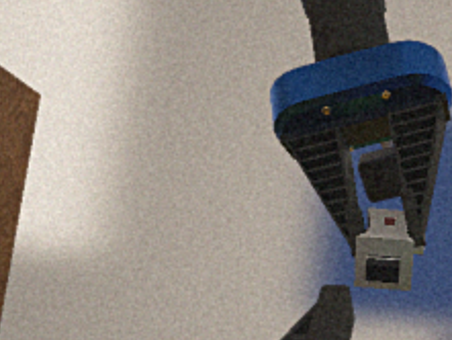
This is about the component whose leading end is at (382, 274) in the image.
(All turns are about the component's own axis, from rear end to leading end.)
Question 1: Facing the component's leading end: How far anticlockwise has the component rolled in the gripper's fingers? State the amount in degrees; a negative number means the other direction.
-20
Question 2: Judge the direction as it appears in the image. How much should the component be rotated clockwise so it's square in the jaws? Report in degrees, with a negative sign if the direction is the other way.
-20
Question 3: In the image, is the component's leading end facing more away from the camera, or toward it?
toward
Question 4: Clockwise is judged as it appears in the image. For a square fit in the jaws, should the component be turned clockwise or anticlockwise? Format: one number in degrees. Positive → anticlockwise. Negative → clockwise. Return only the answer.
20
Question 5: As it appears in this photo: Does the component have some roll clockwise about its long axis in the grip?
yes
